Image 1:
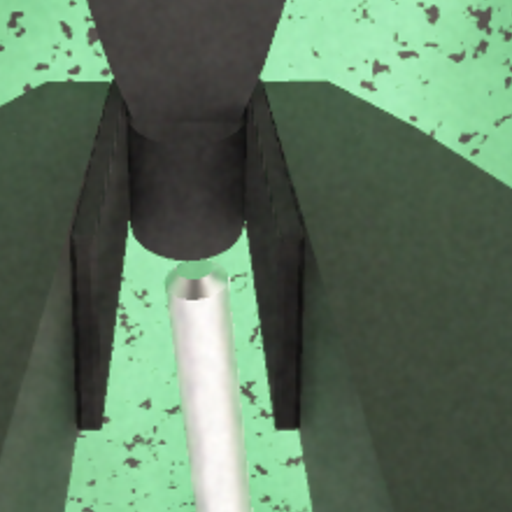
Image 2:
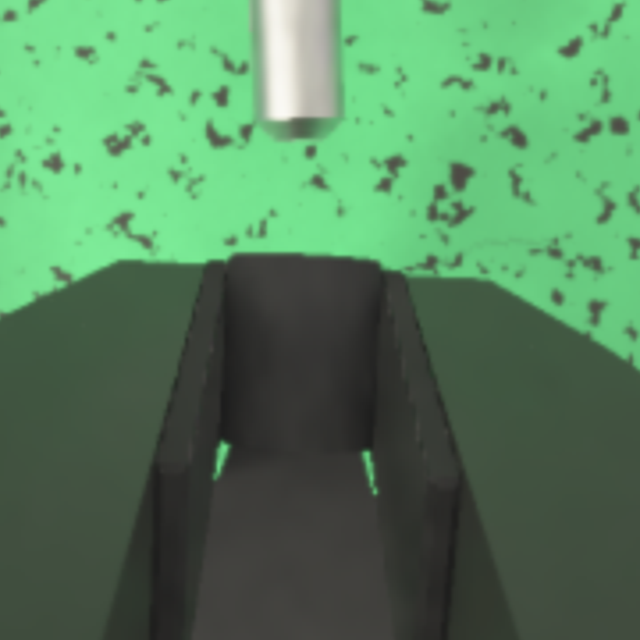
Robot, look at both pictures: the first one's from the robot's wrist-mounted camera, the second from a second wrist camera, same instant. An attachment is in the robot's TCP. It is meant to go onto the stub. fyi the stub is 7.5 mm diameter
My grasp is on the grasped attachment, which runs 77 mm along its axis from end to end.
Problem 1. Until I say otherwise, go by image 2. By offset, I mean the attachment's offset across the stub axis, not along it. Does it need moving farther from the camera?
Yes.

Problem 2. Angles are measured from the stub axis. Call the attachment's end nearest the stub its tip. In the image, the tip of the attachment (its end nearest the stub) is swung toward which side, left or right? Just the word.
right

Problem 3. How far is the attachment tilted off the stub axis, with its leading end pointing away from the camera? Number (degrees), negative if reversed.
6

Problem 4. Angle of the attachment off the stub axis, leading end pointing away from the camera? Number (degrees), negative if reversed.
6
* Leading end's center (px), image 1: (187, 225)
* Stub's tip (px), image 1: (195, 268)
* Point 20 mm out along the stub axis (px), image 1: (177, 117)
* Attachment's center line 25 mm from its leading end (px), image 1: (186, 20)
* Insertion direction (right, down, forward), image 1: [0.10, 0.89, 0.45]
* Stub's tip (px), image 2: (300, 140)
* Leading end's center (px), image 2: (305, 257)
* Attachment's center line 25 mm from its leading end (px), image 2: (288, 575)
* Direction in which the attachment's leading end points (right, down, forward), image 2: [0.05, -1.00, 0.03]
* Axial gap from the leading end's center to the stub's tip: 9.4 mm
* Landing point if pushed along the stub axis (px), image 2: (300, 137)
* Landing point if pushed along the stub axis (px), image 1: (195, 295)
